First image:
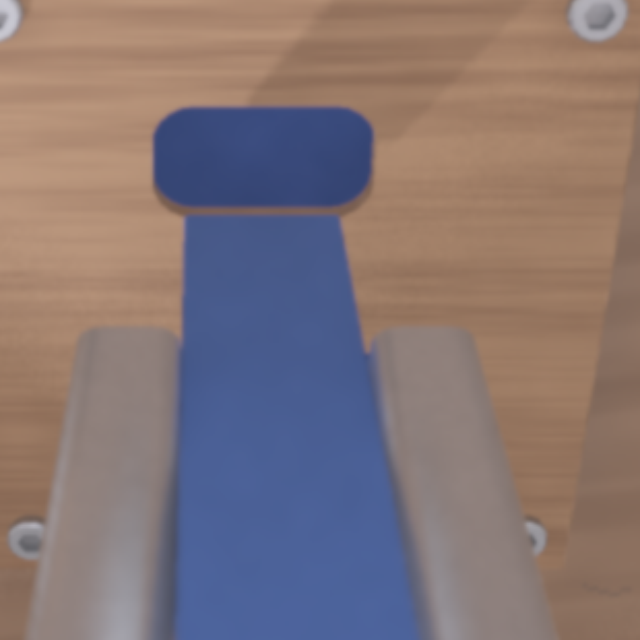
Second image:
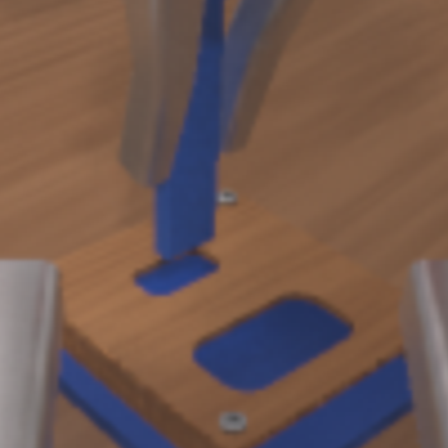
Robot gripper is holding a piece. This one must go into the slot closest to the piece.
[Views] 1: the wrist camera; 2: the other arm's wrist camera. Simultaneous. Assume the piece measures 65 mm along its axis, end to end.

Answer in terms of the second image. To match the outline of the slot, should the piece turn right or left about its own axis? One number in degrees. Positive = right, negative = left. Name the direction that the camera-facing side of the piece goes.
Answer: 0
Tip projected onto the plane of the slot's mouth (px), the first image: (257, 191)
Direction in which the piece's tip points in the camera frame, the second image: [-0.02, 0.86, 0.50]
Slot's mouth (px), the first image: (263, 163)

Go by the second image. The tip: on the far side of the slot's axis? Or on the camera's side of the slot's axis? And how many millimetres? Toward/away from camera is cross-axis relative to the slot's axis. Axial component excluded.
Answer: Camera's side, 2.6 mm
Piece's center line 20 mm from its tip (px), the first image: (271, 358)
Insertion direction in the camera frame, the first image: [0.00, -0.47, 0.88]
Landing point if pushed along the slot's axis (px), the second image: (184, 277)

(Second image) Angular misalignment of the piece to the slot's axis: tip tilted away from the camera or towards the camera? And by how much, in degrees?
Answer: 0 degrees
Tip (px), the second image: (185, 247)
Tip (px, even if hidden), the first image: (261, 234)
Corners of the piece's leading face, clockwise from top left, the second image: (156, 253), (201, 233), (212, 240), (167, 261)
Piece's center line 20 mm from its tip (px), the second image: (187, 168)
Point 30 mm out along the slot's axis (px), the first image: (279, 337)
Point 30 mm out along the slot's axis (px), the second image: (179, 155)
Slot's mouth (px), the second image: (176, 270)
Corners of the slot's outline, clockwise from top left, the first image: (151, 106), (378, 106), (371, 217), (152, 217)
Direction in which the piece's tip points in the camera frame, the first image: [0.00, -0.47, 0.88]

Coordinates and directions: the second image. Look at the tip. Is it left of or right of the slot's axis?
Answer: Right

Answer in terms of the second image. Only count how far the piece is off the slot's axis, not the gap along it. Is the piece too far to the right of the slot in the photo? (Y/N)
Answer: Y
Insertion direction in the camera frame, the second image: [-0.02, 0.86, 0.51]
